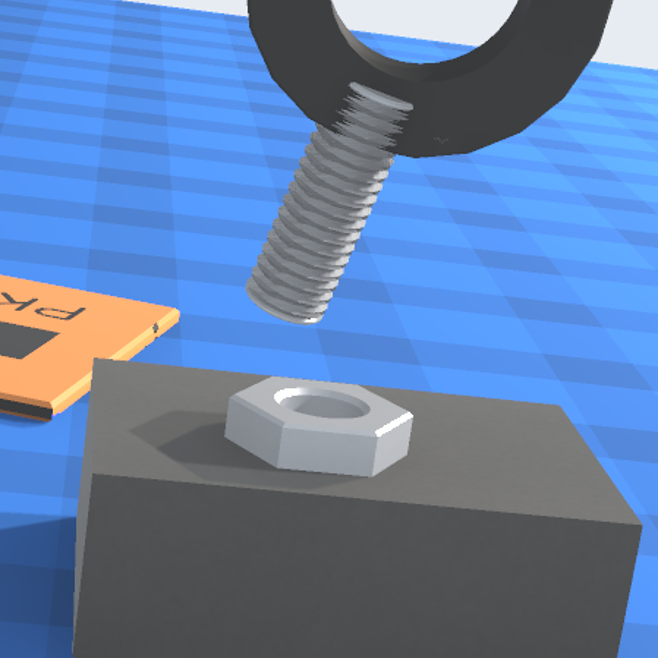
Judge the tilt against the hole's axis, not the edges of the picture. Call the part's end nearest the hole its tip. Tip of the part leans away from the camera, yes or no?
Yes

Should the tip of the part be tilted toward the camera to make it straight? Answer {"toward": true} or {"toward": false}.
{"toward": true}

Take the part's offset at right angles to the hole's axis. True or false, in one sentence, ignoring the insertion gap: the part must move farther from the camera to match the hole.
True, it must move farther from the camera.

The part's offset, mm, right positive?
-5.0 mm

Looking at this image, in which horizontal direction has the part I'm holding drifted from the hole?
To the left.

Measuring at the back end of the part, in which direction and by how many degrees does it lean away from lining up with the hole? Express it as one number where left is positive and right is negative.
-15.1°

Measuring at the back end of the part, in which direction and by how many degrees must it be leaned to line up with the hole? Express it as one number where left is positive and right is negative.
+15.1°

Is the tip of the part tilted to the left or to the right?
The tip is tilted to the left.
